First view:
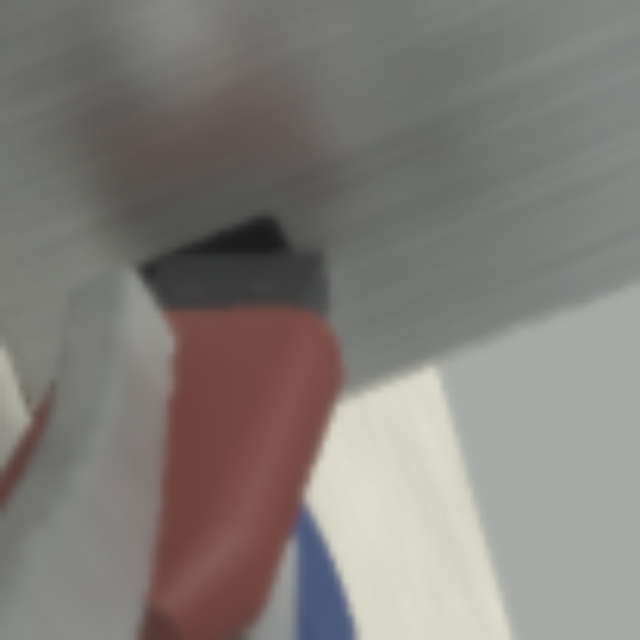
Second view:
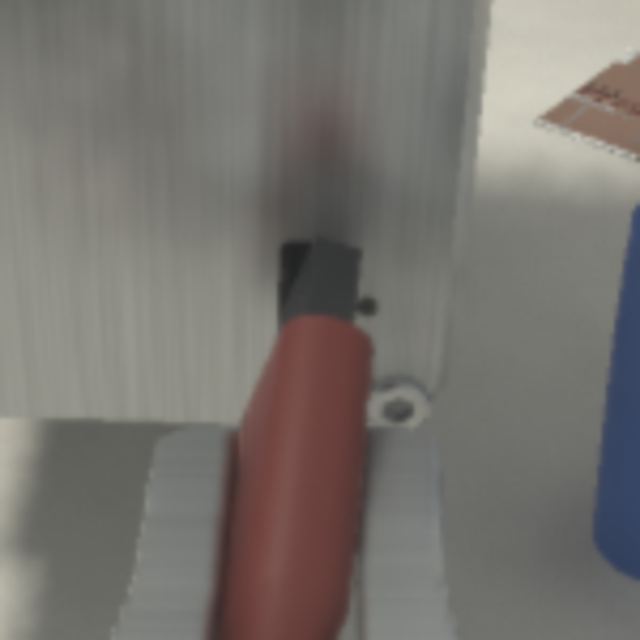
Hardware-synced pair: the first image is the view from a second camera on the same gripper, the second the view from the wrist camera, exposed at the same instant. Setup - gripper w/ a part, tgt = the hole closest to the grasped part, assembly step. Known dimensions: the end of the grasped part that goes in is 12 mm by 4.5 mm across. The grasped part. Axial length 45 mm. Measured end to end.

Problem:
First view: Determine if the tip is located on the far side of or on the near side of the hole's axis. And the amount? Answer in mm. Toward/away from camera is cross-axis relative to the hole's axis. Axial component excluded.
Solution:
near side, 0.6 mm
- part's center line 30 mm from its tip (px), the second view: (285, 549)
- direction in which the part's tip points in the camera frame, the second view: [0.07, -0.80, 0.60]
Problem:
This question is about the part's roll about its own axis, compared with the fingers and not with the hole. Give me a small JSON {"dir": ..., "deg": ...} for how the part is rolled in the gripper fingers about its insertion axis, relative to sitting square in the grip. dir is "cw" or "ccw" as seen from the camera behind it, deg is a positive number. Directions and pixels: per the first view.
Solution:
{"dir": "cw", "deg": 19.3}
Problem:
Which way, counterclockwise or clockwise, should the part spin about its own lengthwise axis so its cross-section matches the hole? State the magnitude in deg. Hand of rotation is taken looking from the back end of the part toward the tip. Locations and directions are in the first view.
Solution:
counterclockwise, 16.6 degrees
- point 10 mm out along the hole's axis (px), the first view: (200, 342)
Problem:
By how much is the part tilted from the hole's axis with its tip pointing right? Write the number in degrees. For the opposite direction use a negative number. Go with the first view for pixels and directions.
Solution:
11.3
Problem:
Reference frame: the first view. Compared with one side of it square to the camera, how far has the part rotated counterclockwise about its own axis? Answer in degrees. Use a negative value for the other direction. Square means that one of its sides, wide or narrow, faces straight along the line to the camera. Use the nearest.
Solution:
29.0
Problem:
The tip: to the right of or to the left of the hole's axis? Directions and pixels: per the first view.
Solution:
right
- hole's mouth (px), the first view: (203, 279)
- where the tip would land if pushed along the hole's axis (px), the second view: (320, 276)
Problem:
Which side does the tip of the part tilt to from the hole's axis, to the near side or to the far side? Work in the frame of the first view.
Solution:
near side
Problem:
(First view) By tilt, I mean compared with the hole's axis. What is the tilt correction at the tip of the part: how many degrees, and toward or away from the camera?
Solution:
1.8° away from the camera
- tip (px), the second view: (319, 284)
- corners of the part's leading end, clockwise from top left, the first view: (161, 255), (325, 250), (332, 306), (170, 310)
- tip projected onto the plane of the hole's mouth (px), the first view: (246, 273)
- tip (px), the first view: (246, 280)
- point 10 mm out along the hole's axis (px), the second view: (306, 367)
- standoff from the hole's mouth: 1.3 mm
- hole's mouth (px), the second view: (310, 303)
